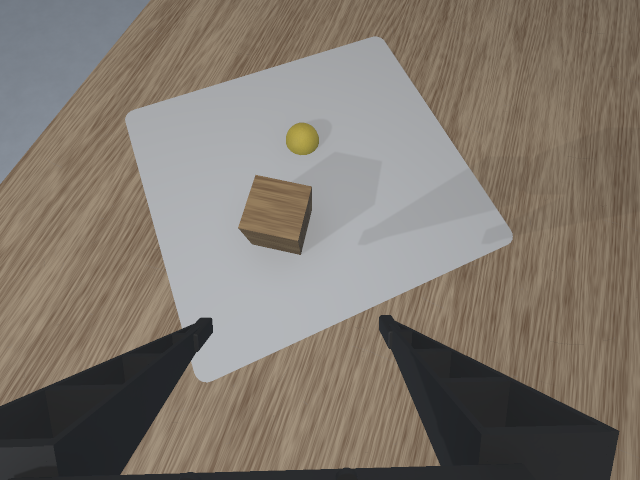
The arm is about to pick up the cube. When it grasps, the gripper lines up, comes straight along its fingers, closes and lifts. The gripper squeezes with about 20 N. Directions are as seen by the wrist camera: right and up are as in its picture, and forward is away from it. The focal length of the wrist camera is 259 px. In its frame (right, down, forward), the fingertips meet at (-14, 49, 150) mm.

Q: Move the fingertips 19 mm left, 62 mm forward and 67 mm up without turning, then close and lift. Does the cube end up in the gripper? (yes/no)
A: yes

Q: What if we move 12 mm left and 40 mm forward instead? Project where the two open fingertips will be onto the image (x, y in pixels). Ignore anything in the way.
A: (218, 307) and (349, 305)
